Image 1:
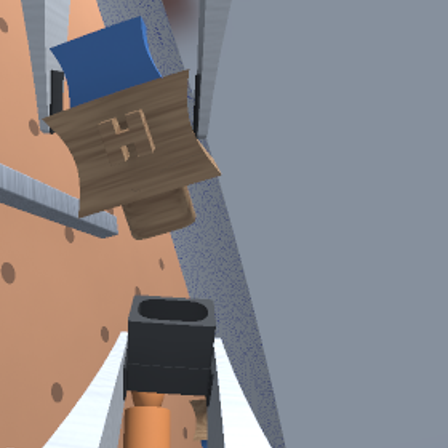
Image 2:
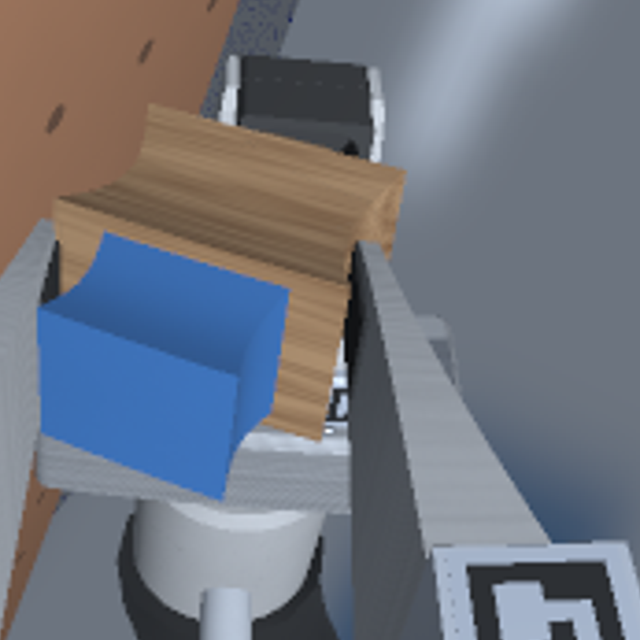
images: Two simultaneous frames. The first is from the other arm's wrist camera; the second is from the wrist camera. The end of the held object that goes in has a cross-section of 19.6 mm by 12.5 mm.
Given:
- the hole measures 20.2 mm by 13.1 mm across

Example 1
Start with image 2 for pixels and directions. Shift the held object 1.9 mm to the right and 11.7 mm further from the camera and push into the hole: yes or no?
No. Tilt the held object's rear end 20.0° to the right and 3.1° further from the camera, pivoting on its tip. Then make that move, and slide it straight in.

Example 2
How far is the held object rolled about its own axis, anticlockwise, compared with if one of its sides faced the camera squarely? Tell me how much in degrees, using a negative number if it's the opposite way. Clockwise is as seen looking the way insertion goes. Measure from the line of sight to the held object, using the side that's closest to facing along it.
21.7
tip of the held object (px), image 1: (164, 227)
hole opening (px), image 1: (172, 309)
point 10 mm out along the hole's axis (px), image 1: (175, 278)
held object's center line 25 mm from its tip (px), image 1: (138, 146)
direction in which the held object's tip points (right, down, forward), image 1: [0.31, 0.91, 0.27]
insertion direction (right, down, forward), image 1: [-0.04, 0.95, 0.31]
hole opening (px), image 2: (303, 160)
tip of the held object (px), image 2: (292, 171)
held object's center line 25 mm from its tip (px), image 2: (235, 257)
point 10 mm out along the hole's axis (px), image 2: (305, 191)
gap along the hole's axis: 21.1 mm
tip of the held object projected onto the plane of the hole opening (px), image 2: (289, 105)
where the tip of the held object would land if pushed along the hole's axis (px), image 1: (161, 292)

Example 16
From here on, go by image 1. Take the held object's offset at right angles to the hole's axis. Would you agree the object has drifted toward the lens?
No

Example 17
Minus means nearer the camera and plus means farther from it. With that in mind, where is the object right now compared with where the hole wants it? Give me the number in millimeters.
+11.3 mm
